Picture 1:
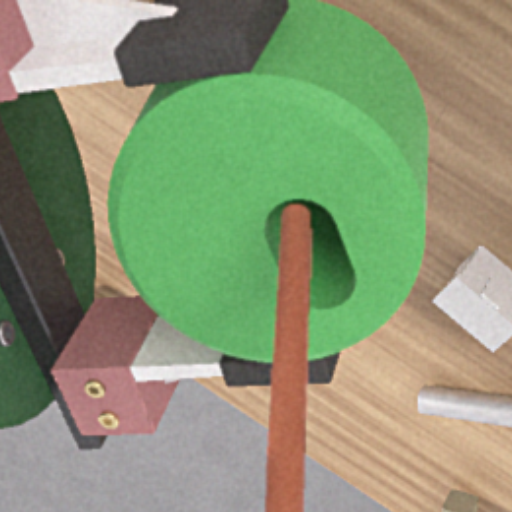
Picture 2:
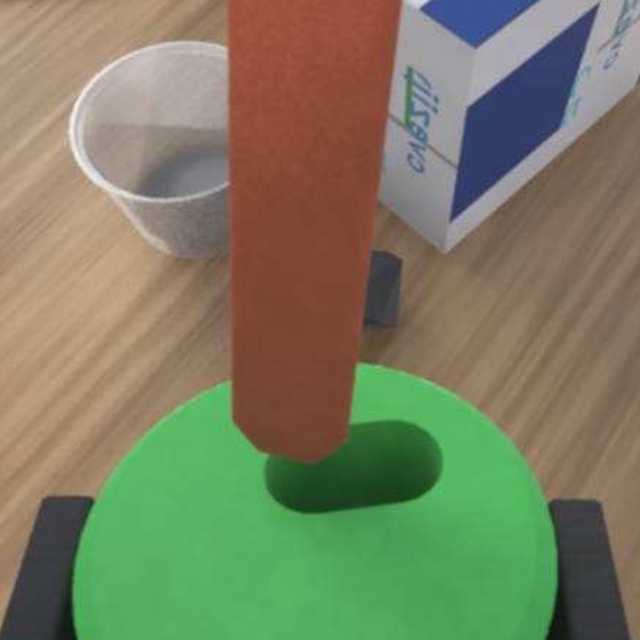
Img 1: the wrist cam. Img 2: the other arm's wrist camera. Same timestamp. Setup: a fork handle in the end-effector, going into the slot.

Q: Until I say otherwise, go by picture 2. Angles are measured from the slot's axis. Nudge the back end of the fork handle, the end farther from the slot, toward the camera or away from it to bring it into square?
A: Toward the camera

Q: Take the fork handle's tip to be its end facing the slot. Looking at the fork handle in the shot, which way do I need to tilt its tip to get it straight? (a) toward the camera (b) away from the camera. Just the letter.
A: b

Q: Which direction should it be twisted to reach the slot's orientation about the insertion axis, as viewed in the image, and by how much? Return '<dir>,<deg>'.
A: counterclockwise,20

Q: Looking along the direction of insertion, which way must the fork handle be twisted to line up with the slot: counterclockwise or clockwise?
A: counterclockwise
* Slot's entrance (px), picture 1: [310, 256]
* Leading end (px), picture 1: [297, 226]
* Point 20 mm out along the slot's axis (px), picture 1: [297, 326]
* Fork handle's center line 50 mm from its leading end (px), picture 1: [286, 465]
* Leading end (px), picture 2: [288, 449]
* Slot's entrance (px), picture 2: [354, 464]
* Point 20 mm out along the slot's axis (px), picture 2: [349, 338]
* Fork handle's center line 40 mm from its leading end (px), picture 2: [307, 117]
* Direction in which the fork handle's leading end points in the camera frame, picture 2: [-0.10, 0.79, 0.60]
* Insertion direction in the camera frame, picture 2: [0.01, 0.76, 0.65]
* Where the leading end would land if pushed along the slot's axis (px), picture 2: [290, 466]
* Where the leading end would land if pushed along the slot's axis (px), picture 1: [299, 216]

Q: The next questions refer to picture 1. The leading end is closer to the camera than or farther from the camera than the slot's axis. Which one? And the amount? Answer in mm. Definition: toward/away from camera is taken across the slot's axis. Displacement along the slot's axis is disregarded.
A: Closer, 6.6 mm

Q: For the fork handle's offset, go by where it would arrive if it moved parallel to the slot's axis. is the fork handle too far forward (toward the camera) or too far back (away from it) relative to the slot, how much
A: too far forward, 6.6 mm
